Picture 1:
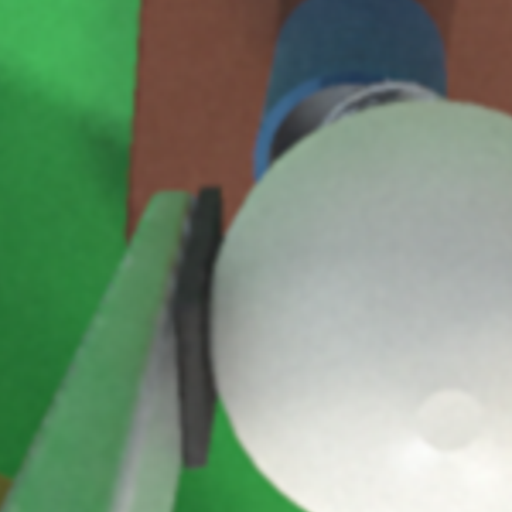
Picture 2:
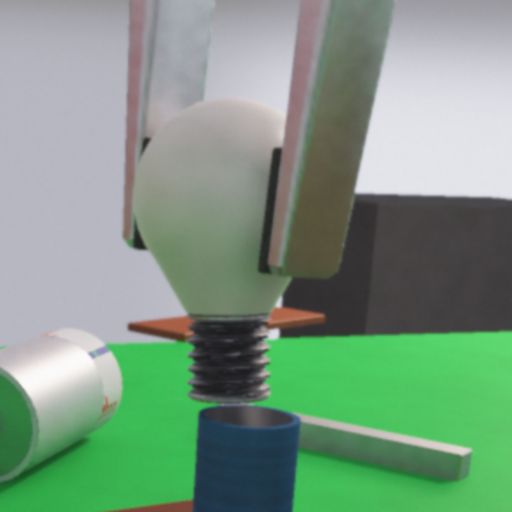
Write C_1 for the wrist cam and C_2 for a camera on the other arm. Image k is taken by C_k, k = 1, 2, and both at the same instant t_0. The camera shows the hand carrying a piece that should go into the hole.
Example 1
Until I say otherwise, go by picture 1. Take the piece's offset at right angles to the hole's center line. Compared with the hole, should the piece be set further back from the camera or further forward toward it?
Further back

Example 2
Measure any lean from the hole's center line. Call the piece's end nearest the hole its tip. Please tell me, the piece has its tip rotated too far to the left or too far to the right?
Too far to the left.

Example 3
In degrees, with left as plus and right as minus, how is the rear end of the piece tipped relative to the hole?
-5°

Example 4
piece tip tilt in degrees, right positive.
-5

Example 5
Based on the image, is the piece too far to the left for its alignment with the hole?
No

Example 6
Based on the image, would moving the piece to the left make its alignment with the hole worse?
No

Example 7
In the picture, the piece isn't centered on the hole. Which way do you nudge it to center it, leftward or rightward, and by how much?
Leftward, 4.0 mm
